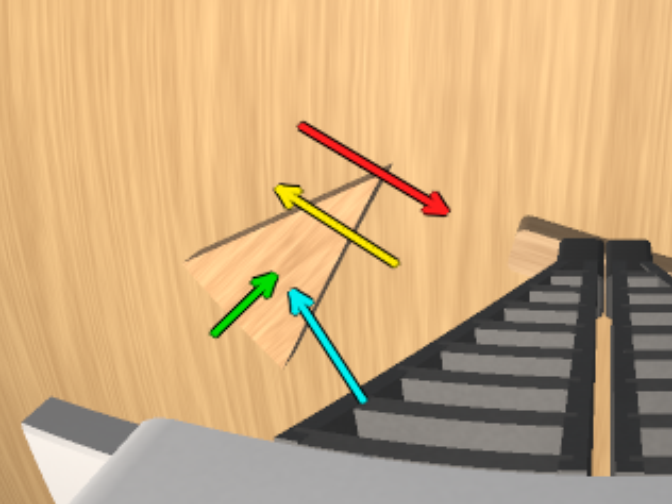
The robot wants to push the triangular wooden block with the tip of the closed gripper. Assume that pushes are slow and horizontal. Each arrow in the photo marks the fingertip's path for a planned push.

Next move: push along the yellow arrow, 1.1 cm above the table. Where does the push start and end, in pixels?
From (395, 263) to (279, 189)

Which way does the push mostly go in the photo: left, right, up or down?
left

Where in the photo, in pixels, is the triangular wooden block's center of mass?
(282, 268)

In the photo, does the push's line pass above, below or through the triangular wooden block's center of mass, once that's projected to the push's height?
Above it

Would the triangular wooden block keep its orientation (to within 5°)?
No.
